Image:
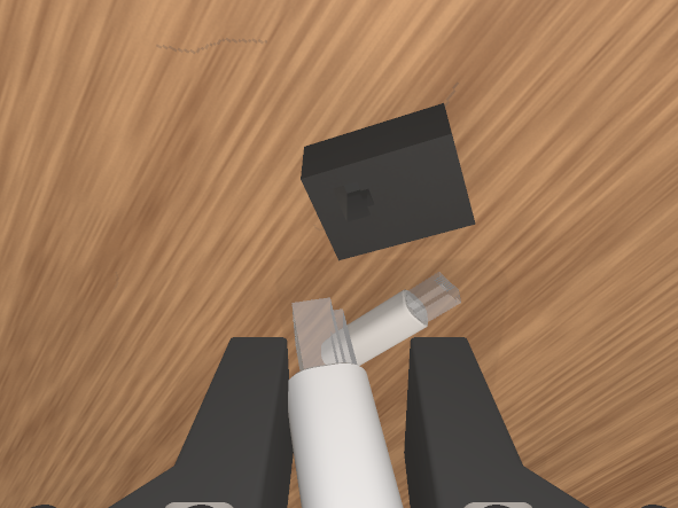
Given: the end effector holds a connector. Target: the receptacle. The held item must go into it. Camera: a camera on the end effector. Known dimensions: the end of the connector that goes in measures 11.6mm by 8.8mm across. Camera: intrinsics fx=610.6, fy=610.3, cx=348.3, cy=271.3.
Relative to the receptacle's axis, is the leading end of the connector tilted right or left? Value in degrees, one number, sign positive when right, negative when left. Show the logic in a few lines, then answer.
Leading end at (312, 321)
30 mm back along its center line: (344, 476)
If it were straight, that would be at (302, 475)
The difference has a component of 41.4 px right
At about 7.07 px/mm, that's 41.4 / 7.07 = 5.9 mm
Its rear end leans asin(5.9 / 30) = 11° that way, so its leading end points left
Answer: -11

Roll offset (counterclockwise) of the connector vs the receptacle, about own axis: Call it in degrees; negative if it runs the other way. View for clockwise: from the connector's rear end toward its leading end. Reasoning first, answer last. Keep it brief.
Across its leading end, its midline runs from (287, 325) to (336, 318)
Matched to the receptacle, that would run from (289, 330) to (335, 313)
So it's rolled about 19° clockwise
Answer: -19

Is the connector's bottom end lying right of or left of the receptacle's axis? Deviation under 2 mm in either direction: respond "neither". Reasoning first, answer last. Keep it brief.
Leading end at (312, 321), receptacle at (352, 202)
Gap along the axis ≈ 68.7 mm
Pushed straight in, it lands at (323, 132)
Its miss has a component of 29.6 px left
Scale that way ≈ 3.65 px/mm
Offset = 29.6 / 3.65 = 8.1 mm
Answer: Left

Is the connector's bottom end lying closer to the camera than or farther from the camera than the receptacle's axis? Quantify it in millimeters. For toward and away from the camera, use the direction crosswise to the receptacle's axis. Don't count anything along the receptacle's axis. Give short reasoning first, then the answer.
Leading end at (312, 321), receptacle at (352, 202)
Gap along the axis ≈ 68.7 mm
Pushed straight in, it lands at (323, 132)
Its miss has a component of 68.6 px closer to the camera
Scale that way ≈ 3.15 px/mm
Offset = 68.6 / 3.15 = 21.8 mm
Answer: 21.8 mm closer

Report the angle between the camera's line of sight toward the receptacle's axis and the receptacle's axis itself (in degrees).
35

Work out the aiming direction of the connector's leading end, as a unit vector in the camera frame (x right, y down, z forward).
[-0.19, -0.67, 0.71]

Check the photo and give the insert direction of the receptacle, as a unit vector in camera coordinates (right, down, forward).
[0.00, -0.66, 0.75]

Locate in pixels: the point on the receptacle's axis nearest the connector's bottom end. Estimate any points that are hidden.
(353, 398)

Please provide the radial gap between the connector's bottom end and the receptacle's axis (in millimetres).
23.3
